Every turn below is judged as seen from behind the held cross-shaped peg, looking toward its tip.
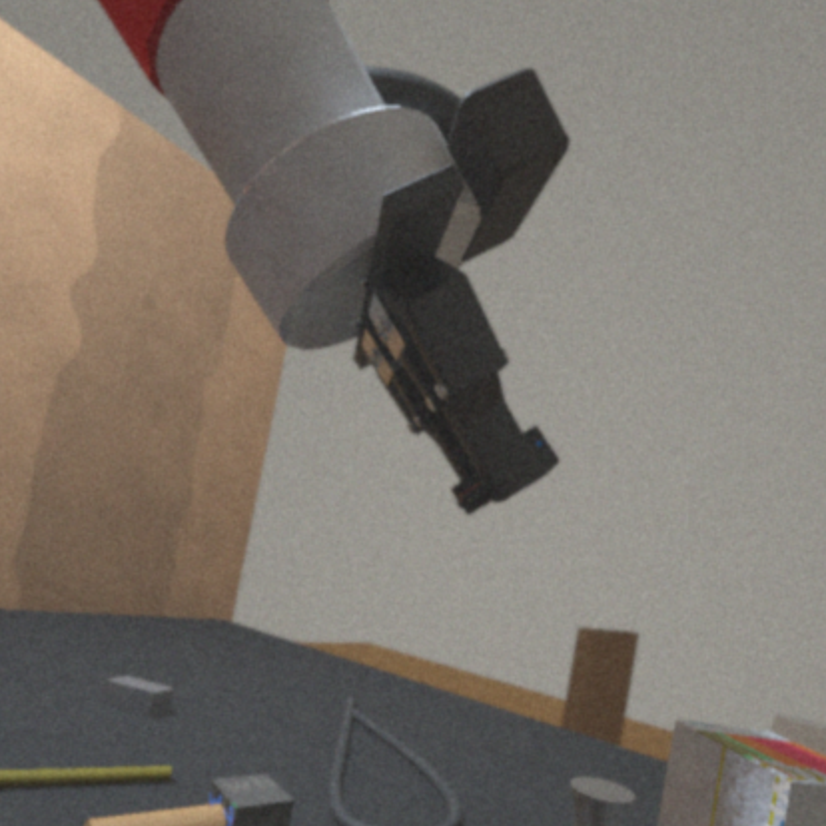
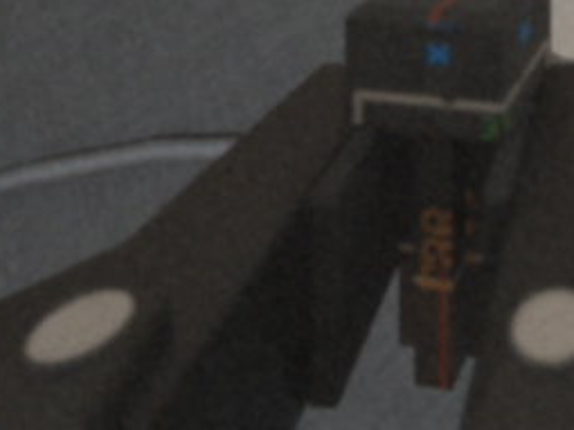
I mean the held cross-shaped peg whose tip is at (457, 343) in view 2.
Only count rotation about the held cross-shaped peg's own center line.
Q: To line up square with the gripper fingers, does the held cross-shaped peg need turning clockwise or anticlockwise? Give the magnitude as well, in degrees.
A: Anticlockwise, 10°
